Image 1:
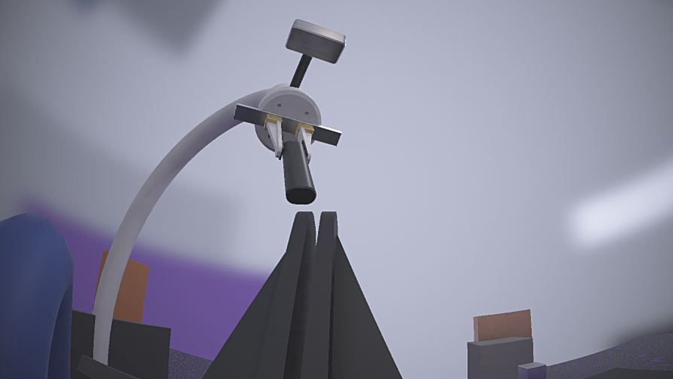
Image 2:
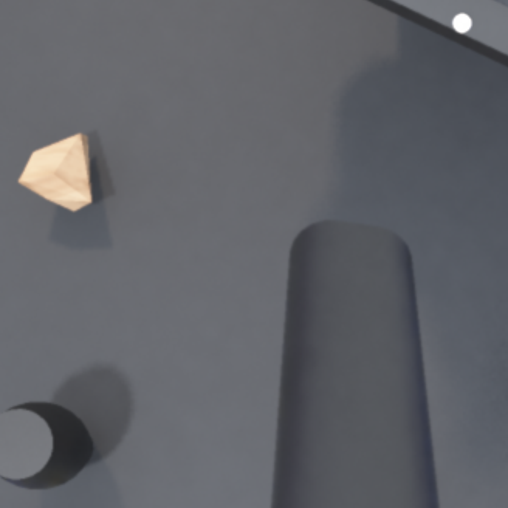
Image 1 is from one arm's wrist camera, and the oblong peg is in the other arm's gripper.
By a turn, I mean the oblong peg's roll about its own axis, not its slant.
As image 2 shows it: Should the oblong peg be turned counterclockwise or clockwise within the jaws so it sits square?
Counterclockwise

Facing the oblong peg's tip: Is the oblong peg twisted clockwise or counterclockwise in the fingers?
Counterclockwise

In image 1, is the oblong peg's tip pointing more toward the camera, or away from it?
Toward
